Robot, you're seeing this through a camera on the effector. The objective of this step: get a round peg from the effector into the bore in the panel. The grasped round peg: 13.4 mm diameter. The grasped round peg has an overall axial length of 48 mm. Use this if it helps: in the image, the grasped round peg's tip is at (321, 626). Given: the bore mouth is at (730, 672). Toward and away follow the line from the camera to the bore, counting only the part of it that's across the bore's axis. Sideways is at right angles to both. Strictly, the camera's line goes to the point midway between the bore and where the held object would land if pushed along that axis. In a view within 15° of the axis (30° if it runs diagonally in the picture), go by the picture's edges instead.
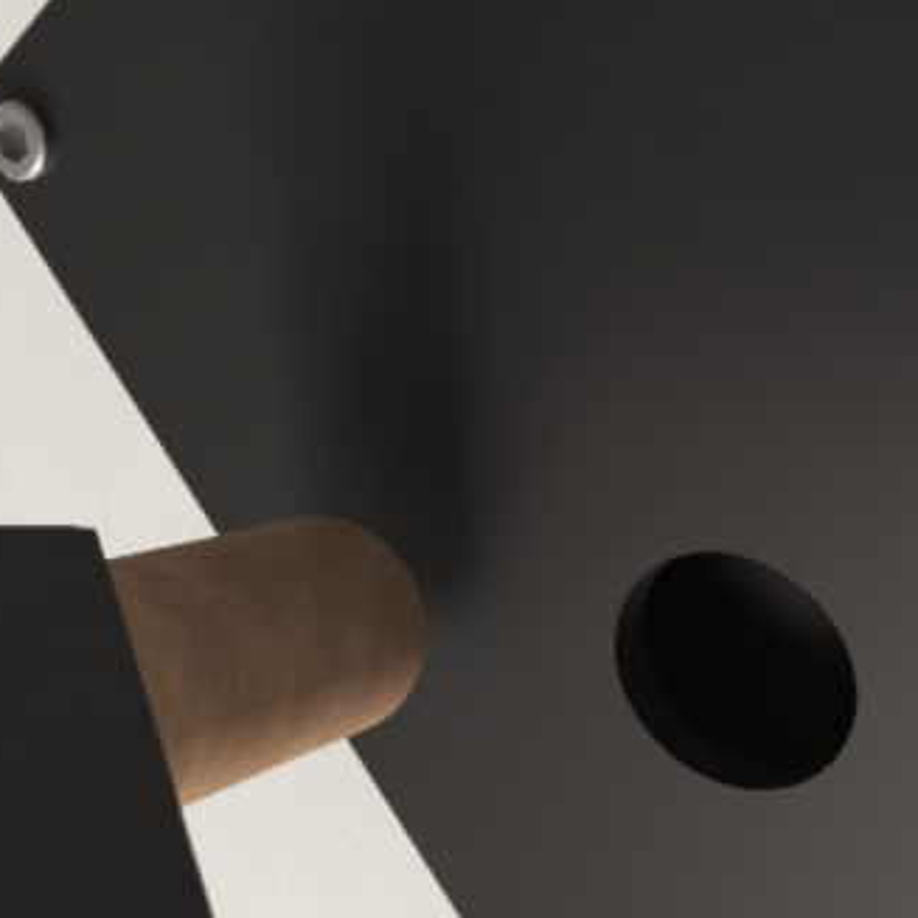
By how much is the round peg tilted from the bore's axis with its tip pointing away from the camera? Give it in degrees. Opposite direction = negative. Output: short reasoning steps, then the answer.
Tip at (321, 626)
10 mm back along its center line: (245, 650)
If it were straight, that would be at (217, 686)
The difference has a component of 37.0 px towards the camera
At about 12.18 px/mm, that's 37.0 / 12.18 = 3.0 mm
Its back end leans asin(3.0 / 10) = 17° that way, so its tip points away from the camera
Answer: 17
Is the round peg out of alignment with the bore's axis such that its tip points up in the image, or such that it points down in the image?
down
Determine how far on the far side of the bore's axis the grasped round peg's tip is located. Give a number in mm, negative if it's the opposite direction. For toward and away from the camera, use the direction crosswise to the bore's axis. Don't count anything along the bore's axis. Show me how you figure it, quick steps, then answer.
Tip at (321, 626), bore at (730, 672)
Gap along the axis ≈ 7.2 mm
Pushed straight in, it lands at (390, 586)
Its miss has a component of 227.9 px away from the camera
Scale that way ≈ 13.52 px/mm
Offset = 227.9 / 13.52 = 16.9 mm
Answer: 16.9
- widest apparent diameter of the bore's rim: 265 px
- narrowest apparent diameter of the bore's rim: 212 px
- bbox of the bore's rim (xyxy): [614, 551, 857, 790]
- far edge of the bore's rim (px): (641, 723)
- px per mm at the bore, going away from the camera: 15.3
